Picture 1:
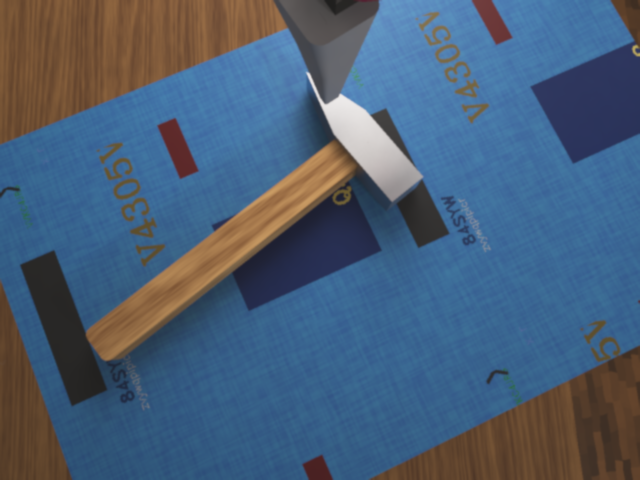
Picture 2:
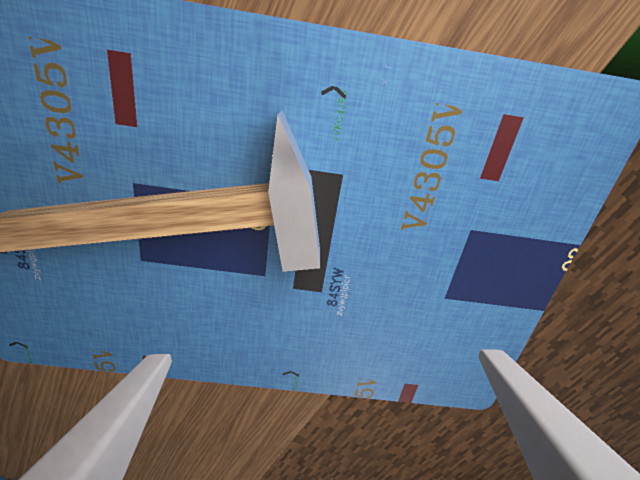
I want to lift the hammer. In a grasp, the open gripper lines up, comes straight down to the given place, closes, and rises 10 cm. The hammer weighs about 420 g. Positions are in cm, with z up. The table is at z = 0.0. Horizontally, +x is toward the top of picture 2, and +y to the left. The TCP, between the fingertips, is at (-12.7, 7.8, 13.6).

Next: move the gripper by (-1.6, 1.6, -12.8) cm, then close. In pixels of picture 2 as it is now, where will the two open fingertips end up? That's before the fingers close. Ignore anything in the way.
(226, 233) and (370, 231)

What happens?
It's held firmly, and lifts cleanly.

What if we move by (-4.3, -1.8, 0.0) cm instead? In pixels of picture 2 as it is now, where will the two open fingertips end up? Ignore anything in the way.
(239, 442) and (501, 439)

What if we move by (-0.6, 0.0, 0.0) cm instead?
(174, 370) and (475, 366)

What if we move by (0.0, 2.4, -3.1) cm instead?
(142, 299) and (386, 295)

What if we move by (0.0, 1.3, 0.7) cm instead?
(119, 374) and (445, 370)
